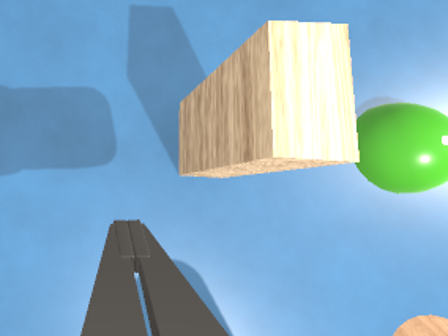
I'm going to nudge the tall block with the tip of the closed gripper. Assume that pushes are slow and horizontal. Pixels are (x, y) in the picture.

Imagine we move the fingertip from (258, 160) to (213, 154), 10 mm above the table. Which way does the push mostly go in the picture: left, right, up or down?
left

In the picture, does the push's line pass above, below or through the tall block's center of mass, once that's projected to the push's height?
Below it

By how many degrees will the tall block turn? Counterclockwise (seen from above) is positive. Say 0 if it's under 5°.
-28
